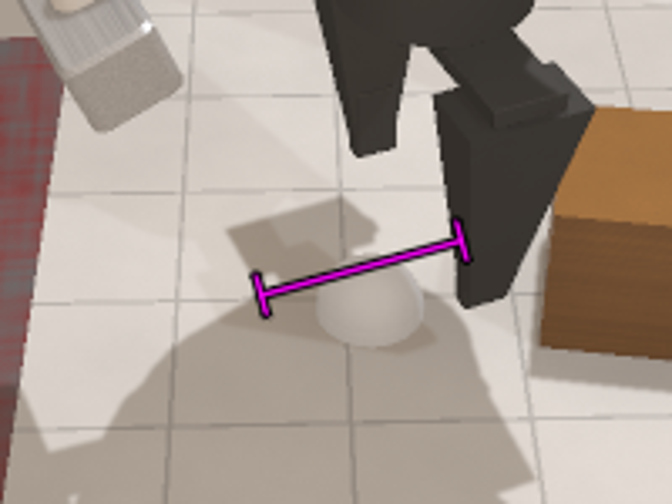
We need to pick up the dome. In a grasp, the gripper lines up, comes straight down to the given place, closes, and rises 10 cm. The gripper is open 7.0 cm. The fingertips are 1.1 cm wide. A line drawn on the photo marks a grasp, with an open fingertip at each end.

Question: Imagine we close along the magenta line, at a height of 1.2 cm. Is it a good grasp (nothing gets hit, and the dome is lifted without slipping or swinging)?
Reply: No
